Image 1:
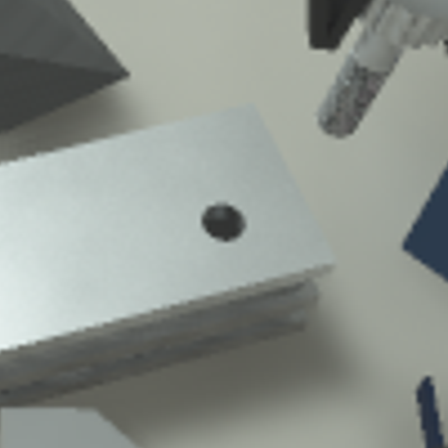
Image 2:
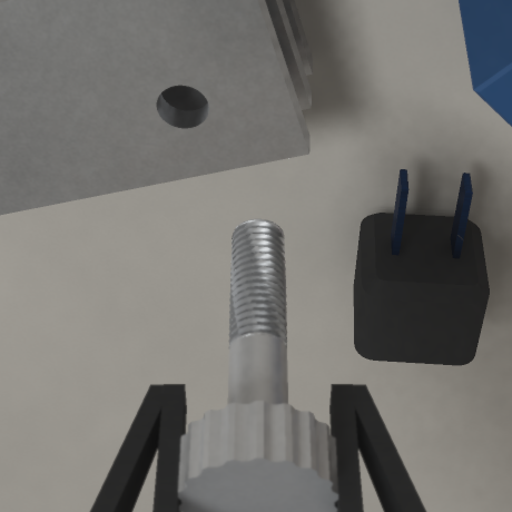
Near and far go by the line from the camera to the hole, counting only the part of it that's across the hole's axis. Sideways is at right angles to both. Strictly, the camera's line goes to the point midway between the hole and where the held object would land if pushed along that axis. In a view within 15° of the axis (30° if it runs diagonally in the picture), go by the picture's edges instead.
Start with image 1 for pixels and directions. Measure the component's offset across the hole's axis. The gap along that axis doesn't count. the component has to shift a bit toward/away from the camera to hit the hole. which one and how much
toward, 7.5 mm
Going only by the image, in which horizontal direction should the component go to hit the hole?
Leftward
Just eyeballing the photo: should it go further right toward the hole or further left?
It should go further left.
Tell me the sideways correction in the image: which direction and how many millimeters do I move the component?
Left, 13.1 mm
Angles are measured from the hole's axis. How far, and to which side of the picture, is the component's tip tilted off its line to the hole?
4° to the left
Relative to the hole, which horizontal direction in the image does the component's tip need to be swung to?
Right
